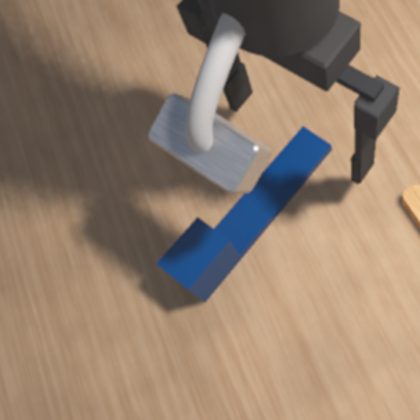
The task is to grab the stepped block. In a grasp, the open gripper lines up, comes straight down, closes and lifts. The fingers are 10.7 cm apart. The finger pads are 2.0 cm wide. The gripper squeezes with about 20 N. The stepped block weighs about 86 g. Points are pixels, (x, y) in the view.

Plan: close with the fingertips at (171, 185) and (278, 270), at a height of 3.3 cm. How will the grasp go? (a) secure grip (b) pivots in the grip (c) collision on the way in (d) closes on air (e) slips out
a
